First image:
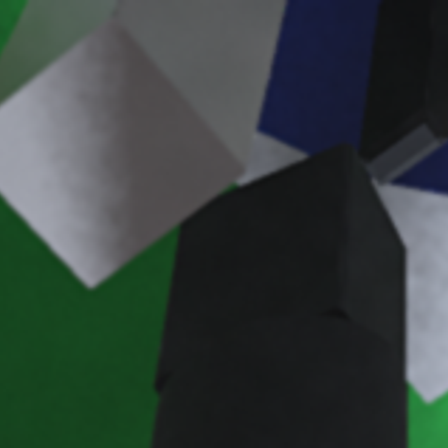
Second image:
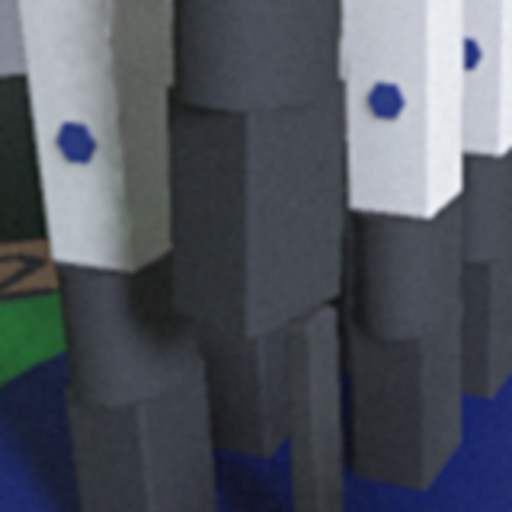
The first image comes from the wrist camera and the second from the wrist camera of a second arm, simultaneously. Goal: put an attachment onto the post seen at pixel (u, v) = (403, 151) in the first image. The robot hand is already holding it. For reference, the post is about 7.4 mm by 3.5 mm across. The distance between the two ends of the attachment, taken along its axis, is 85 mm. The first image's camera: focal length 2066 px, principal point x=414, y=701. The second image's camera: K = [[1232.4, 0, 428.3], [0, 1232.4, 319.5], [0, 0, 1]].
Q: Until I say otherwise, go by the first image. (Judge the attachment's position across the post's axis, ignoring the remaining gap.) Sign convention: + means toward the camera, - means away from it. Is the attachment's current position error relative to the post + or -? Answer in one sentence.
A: The error is -.
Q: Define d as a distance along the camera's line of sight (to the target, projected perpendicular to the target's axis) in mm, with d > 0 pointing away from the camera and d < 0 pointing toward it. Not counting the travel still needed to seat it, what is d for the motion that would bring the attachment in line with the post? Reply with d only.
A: -6.1
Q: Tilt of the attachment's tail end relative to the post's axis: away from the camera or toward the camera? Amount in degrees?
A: Away, 4°
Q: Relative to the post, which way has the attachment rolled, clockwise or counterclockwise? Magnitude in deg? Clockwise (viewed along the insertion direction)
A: Clockwise, 13°
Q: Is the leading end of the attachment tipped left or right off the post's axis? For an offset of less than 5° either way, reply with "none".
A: none
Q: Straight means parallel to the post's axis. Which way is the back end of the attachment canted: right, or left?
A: It's canted right.
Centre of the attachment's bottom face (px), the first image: x=295, y=232
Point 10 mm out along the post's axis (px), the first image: x=398, y=203
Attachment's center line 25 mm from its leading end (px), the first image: x=281, y=408
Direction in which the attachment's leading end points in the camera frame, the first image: [0.00, -0.68, 0.73]
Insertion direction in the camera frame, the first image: [0.03, -0.62, 0.78]
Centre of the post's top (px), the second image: x=310, y=313
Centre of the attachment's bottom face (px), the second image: x=257, y=301
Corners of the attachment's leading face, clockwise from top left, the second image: x=168, y=308, x=264, y=265, x=342, y=294, x=249, y=342
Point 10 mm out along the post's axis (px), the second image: x=306, y=234
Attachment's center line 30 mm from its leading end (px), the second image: x=259, y=31
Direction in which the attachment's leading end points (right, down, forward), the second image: [-0.07, 0.89, 0.45]
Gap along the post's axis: 5.3 mm
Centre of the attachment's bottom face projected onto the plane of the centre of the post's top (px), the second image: x=260, y=344
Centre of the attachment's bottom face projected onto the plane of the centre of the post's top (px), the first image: x=300, y=204
